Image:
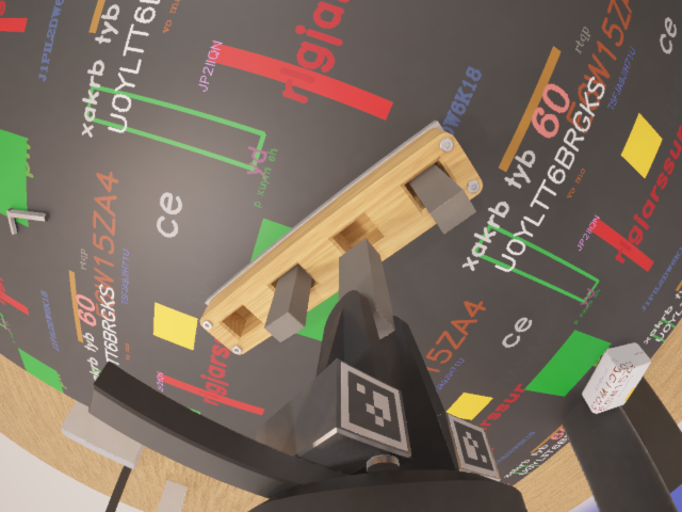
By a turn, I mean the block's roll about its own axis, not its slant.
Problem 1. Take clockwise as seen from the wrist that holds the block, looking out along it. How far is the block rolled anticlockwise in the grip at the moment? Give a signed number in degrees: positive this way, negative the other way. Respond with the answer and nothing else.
-14
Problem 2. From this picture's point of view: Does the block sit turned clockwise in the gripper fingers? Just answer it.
Yes
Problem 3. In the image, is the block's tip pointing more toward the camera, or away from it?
Away
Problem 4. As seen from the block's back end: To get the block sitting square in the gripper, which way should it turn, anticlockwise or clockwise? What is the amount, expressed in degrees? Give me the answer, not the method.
14° anticlockwise
